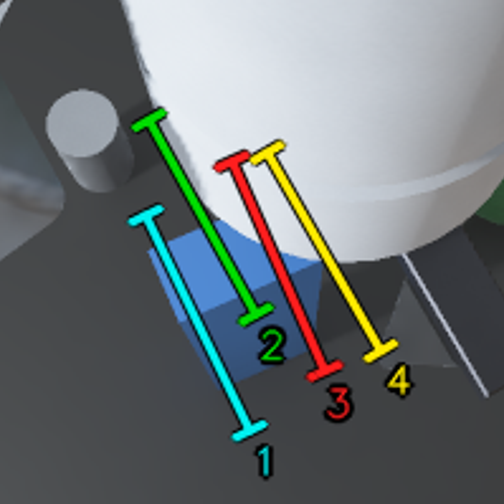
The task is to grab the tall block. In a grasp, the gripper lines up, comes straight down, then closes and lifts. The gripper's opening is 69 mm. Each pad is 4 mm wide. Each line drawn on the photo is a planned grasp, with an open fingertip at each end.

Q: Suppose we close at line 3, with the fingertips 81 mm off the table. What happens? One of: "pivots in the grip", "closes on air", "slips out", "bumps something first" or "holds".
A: holds
